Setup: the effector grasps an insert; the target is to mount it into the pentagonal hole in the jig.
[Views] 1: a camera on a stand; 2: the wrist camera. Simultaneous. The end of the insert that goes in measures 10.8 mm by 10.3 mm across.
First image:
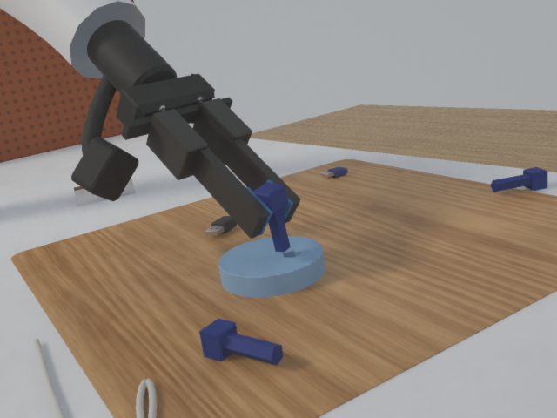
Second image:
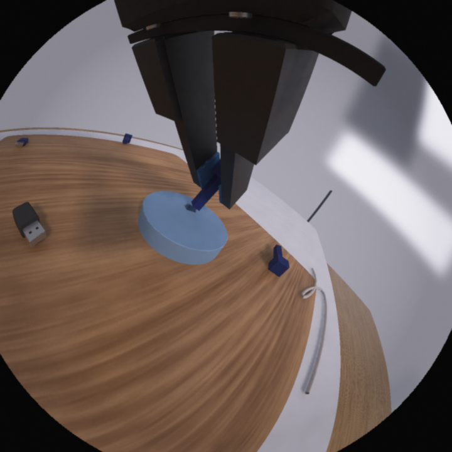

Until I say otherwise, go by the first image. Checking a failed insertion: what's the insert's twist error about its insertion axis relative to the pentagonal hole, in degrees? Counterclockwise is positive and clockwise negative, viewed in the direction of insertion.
-11°
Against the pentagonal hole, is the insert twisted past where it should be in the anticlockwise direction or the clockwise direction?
clockwise
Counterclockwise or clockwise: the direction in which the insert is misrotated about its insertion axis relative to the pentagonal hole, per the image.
clockwise
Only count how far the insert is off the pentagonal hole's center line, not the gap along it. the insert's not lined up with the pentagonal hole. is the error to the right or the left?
to the left
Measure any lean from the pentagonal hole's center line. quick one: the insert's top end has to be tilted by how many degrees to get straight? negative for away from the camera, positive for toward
-10°
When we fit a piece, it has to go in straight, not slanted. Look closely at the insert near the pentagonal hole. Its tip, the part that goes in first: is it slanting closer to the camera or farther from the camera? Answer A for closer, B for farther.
B
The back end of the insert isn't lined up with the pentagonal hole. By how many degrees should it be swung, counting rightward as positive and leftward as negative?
+5°
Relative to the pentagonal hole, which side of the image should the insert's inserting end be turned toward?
Left
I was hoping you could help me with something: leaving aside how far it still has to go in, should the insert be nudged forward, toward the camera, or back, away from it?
back
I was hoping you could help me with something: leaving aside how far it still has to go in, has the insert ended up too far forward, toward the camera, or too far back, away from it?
forward
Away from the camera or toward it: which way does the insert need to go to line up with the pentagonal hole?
away
